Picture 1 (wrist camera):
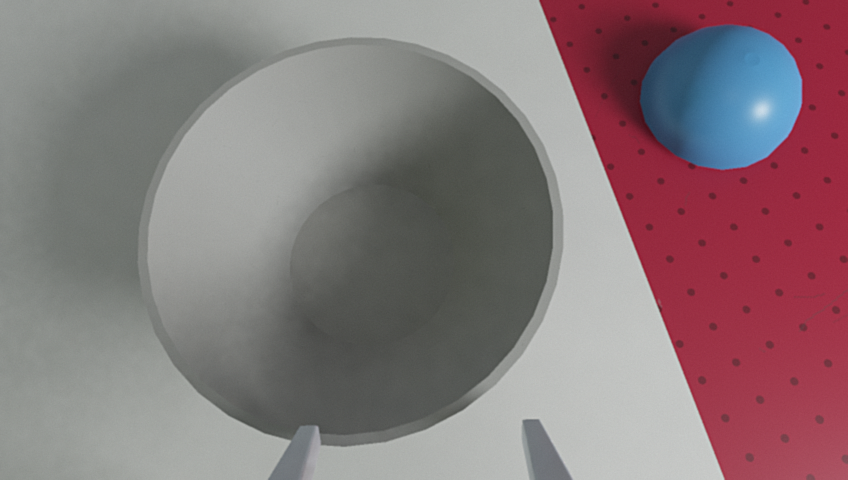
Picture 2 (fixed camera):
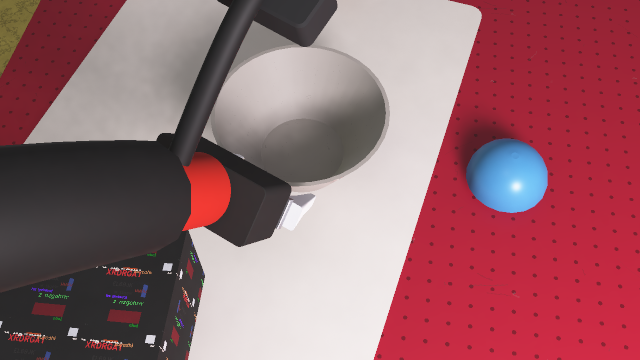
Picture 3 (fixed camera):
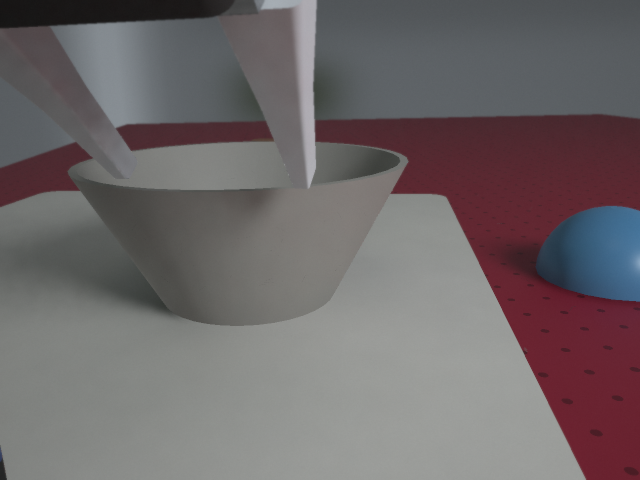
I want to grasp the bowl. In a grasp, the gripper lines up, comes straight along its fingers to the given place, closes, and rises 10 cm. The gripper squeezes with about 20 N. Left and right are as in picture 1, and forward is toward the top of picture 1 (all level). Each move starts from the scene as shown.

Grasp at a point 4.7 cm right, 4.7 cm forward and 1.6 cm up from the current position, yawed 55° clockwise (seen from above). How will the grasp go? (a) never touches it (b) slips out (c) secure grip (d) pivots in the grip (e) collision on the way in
a

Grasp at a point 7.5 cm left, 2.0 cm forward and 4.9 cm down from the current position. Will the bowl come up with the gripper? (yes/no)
no

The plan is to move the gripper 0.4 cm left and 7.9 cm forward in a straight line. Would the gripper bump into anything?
No
